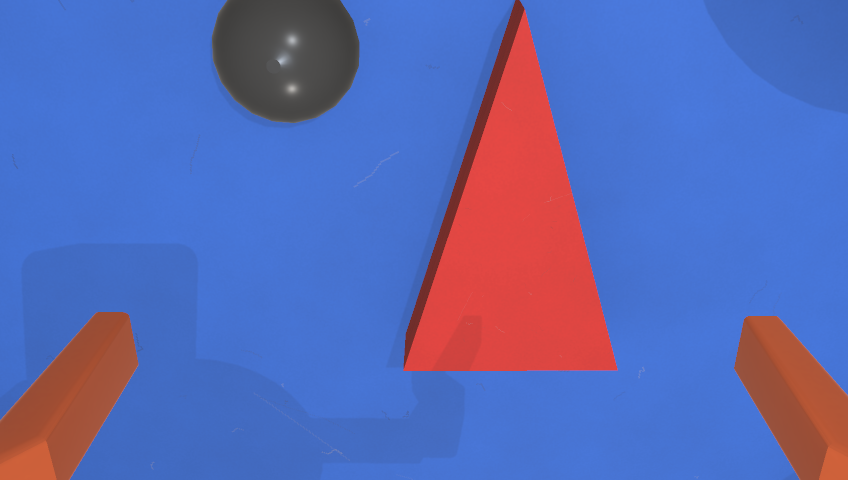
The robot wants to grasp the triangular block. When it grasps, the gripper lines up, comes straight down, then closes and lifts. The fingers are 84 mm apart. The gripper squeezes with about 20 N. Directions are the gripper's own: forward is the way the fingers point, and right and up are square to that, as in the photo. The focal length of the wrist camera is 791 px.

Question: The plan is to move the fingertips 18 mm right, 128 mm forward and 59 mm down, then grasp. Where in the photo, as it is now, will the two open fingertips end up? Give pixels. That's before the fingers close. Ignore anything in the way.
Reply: (359, 276) and (624, 278)

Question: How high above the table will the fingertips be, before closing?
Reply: 6 mm

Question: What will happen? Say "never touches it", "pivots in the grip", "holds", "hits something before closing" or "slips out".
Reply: holds

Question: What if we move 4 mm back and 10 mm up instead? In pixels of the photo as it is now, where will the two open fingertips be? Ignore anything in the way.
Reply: (111, 290) and (762, 293)

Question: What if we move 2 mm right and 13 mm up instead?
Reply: (135, 260) and (772, 263)

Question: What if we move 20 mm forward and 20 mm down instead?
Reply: (191, 376) and (679, 379)

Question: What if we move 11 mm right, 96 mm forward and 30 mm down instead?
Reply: (318, 239) and (635, 240)
